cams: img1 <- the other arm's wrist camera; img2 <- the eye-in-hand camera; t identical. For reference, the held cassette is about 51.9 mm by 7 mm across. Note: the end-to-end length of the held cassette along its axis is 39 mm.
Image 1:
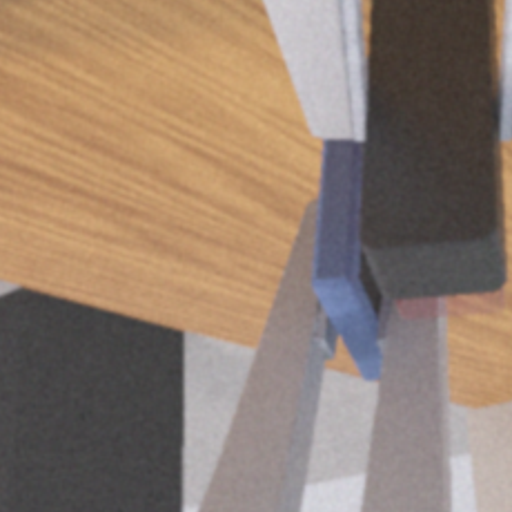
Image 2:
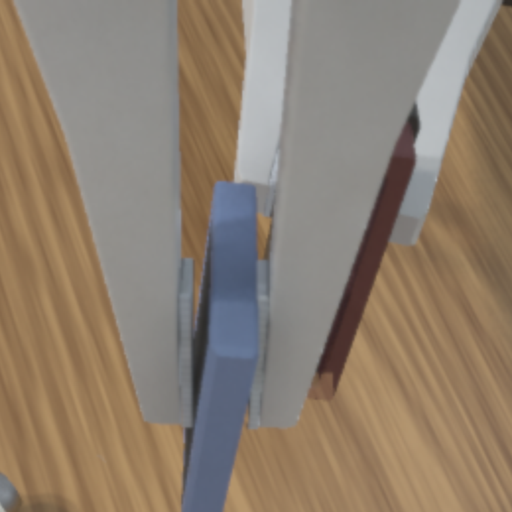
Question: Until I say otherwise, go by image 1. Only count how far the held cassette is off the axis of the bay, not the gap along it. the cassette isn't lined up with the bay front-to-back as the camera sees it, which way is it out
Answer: back, away from the camera
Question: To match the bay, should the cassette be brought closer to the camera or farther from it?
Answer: Closer
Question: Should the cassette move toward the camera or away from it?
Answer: toward
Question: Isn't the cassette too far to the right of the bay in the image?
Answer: No
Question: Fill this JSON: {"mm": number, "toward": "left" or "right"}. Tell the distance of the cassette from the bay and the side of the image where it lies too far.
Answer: {"mm": 18.6, "toward": "left"}
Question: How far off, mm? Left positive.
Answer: 18.6 mm
